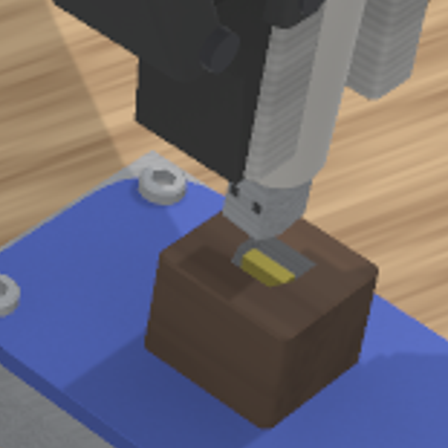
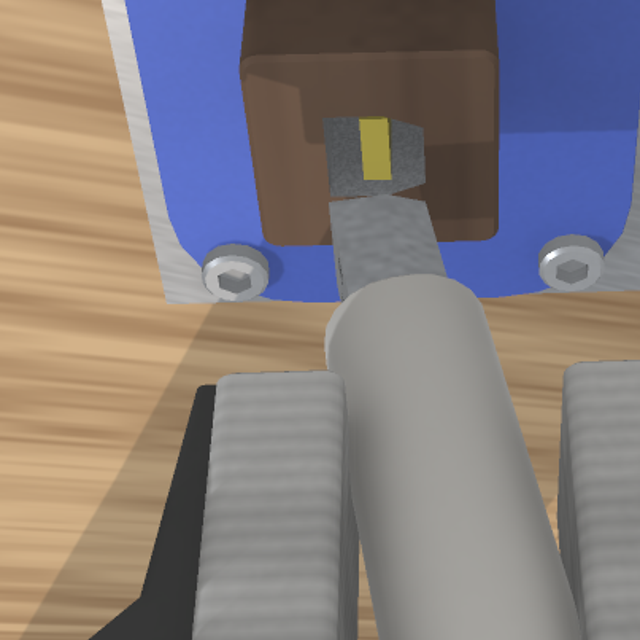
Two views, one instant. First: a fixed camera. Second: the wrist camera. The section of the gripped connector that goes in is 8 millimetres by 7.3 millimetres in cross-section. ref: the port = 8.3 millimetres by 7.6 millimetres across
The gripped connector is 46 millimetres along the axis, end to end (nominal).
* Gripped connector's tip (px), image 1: [259, 212]
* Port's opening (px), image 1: [269, 260]
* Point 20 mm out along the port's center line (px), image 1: [295, 131]
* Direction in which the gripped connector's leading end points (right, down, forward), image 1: [-0.08, 0.69, 0.72]
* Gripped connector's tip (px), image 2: [379, 235]
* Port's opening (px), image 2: [375, 157]
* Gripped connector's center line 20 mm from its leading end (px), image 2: [424, 414]
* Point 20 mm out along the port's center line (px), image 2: [372, 351]
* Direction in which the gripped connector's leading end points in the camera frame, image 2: [-0.21, -0.63, 0.75]
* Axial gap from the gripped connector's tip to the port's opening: 6 mm
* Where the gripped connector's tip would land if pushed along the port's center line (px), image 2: [380, 181]
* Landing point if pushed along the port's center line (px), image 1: [251, 250]

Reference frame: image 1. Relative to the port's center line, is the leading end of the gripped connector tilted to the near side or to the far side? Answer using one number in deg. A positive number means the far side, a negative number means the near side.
12

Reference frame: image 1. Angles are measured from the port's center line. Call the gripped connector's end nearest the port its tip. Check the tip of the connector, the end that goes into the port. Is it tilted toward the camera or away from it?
Away from it

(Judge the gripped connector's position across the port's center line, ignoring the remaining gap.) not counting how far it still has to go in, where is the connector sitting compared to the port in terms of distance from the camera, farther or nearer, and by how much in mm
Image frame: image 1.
farther, 1 mm

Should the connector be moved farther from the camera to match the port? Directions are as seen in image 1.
No

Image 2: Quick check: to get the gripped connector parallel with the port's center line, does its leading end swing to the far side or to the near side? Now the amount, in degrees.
8° to the near side

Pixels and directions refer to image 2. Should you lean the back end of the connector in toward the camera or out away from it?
away
